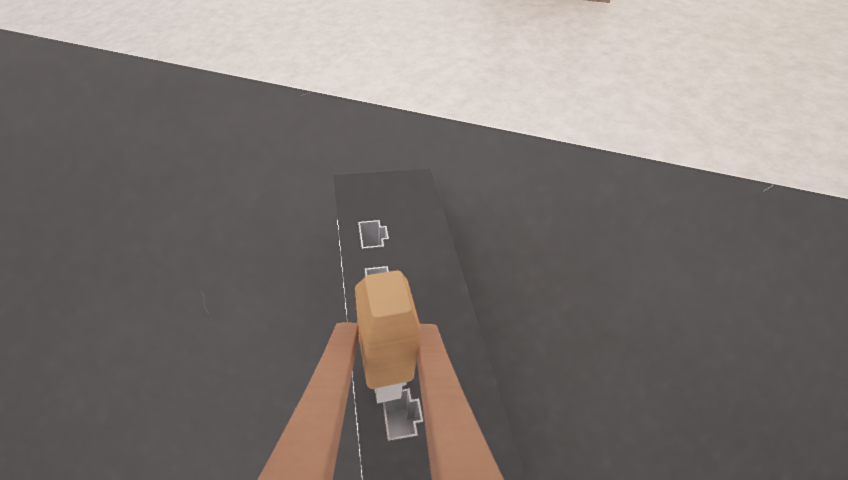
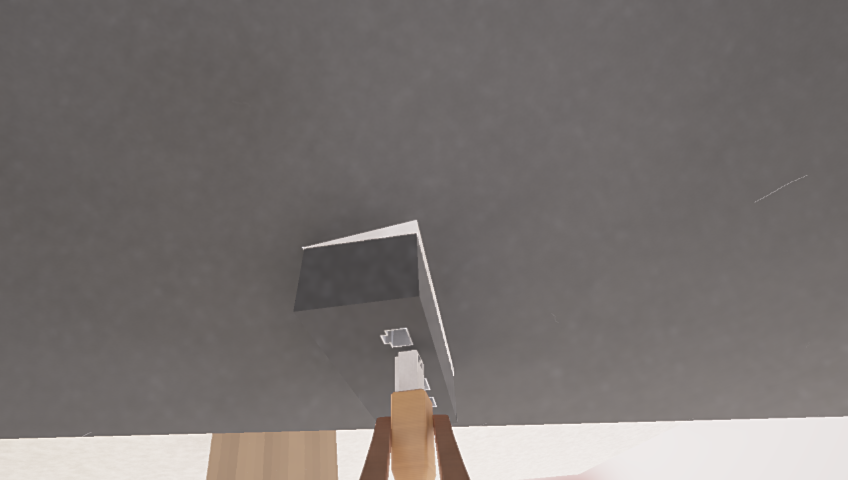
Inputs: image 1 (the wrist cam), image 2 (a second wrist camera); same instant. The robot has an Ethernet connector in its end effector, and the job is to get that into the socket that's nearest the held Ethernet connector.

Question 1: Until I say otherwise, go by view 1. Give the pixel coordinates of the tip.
[385, 380]

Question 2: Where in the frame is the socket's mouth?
[399, 413]

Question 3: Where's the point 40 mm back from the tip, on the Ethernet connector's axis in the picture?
[387, 305]

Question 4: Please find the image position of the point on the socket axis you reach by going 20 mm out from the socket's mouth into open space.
[402, 385]

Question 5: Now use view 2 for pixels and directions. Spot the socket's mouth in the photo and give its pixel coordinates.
[399, 337]

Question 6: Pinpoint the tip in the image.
[411, 357]

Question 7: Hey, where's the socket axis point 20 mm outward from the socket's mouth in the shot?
[399, 392]

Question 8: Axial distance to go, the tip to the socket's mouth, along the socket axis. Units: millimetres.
4.1 mm

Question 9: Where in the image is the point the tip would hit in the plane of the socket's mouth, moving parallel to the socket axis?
[410, 347]

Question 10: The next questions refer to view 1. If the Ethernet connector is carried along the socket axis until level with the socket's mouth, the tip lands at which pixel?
[384, 386]

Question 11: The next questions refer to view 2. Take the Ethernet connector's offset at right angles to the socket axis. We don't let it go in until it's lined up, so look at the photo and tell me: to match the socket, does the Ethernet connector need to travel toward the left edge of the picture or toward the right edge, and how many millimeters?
Toward the left edge, 4.2 mm

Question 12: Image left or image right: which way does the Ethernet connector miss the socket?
Image right

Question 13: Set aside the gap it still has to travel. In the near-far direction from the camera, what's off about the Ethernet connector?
It's too far from the camera.

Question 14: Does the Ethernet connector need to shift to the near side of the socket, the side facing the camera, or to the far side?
near

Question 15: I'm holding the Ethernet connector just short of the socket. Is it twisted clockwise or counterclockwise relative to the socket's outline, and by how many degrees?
Counterclockwise, 3 degrees.

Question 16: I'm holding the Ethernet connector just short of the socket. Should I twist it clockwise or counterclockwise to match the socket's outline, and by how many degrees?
Clockwise, 3 degrees.
